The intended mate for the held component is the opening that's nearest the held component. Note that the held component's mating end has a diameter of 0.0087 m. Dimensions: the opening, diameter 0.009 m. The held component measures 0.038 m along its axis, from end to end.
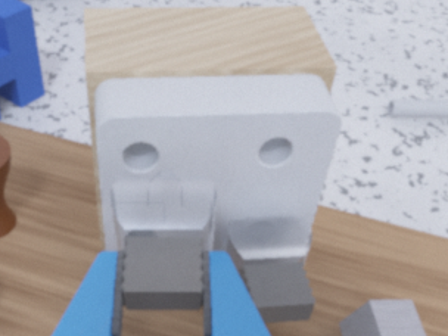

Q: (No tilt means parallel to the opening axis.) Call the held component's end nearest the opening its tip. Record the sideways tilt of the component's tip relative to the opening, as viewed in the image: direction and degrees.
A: Right, 7°
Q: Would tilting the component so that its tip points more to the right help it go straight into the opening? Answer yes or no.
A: no
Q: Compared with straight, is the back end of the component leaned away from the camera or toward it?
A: Away from the camera
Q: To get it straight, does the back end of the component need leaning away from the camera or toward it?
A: Toward the camera
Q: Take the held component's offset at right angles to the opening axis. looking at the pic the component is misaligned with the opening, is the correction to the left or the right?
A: to the left
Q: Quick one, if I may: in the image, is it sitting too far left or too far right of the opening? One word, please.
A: right
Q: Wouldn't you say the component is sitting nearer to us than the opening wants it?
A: No
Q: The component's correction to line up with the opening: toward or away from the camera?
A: Toward
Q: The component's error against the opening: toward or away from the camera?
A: Away
